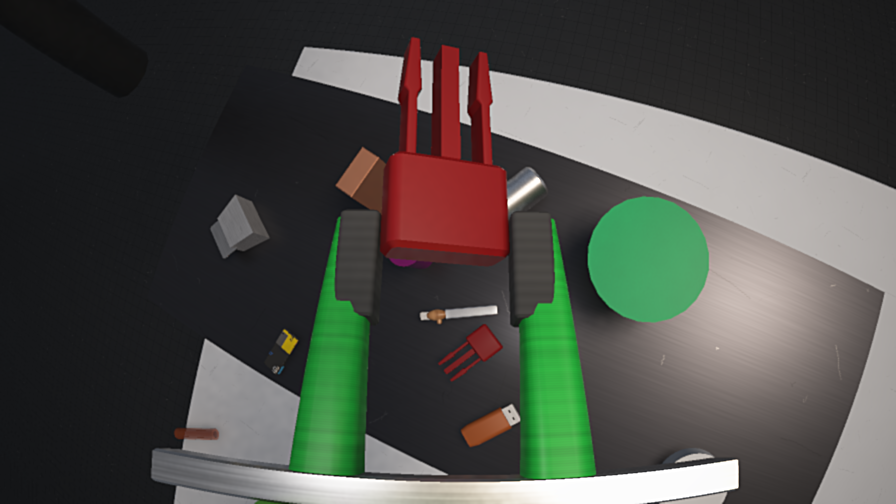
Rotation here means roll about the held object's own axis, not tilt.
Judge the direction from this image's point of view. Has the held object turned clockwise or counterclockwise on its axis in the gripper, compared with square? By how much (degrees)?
20 degrees clockwise

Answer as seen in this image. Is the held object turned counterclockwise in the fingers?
no

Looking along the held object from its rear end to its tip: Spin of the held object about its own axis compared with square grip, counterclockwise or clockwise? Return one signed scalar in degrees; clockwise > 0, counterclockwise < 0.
20
